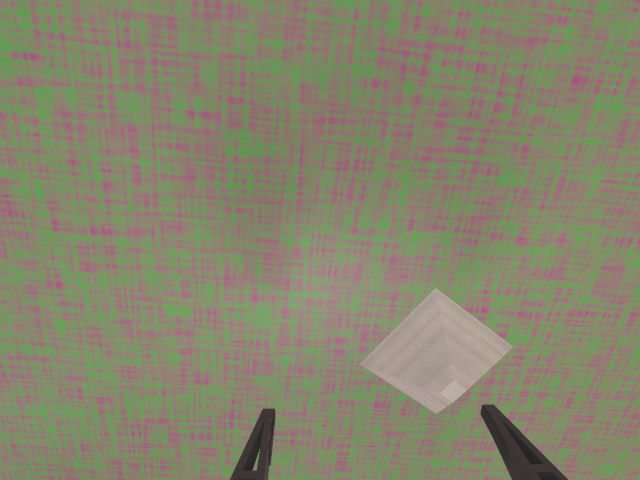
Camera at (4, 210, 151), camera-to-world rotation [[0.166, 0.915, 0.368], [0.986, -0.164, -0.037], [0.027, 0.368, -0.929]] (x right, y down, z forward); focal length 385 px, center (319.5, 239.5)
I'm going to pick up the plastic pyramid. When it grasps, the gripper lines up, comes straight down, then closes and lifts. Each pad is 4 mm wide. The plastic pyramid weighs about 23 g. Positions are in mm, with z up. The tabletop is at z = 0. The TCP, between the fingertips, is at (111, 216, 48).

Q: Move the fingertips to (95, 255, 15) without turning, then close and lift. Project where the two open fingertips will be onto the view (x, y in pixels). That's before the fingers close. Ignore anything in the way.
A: (367, 303) and (541, 301)

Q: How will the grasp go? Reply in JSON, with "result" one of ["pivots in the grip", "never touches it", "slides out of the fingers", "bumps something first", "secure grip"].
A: {"result": "never touches it"}
